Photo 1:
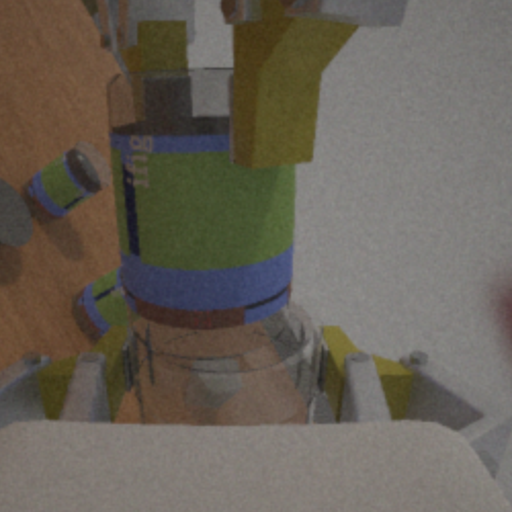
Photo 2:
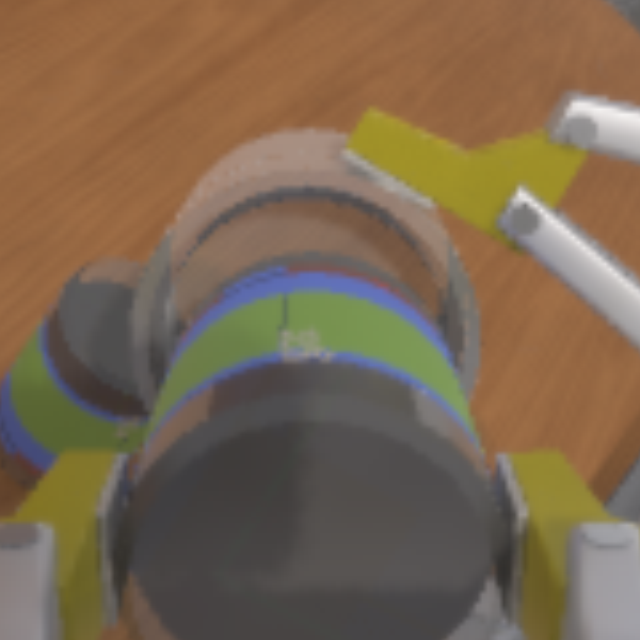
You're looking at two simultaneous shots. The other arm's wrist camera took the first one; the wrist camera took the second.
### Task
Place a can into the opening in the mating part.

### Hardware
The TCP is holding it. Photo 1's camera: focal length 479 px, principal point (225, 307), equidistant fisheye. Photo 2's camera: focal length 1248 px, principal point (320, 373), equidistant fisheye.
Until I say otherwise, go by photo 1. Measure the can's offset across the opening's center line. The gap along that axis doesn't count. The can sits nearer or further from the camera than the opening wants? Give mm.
Nearer, 3.4 mm.
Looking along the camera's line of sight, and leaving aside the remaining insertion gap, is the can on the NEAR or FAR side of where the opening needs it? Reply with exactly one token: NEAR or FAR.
NEAR
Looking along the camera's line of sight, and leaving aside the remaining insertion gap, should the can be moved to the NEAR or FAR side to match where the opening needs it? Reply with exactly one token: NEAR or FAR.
FAR
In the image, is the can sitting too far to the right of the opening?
No
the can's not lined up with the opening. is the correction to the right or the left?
to the right
